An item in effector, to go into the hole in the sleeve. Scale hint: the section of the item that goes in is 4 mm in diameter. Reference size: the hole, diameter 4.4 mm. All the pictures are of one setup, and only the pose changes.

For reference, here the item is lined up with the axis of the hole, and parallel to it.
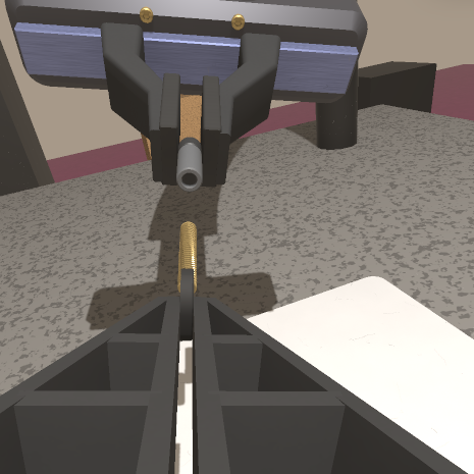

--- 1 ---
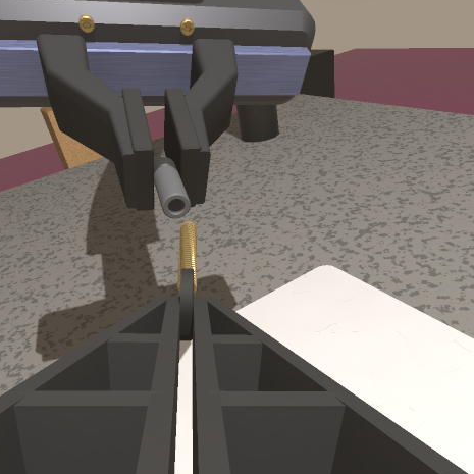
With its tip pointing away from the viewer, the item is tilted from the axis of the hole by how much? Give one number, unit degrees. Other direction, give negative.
4

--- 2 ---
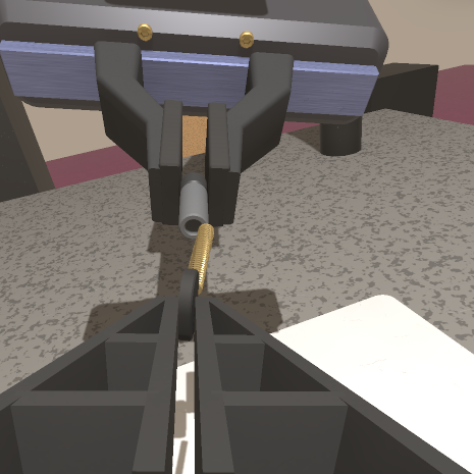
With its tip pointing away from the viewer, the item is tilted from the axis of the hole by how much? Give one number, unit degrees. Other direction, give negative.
1

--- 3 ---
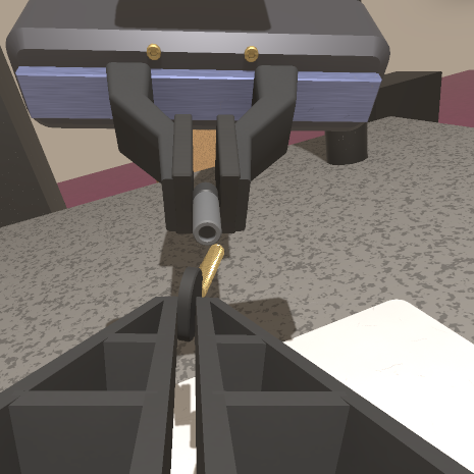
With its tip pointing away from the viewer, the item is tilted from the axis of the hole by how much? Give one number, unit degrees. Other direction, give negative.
12
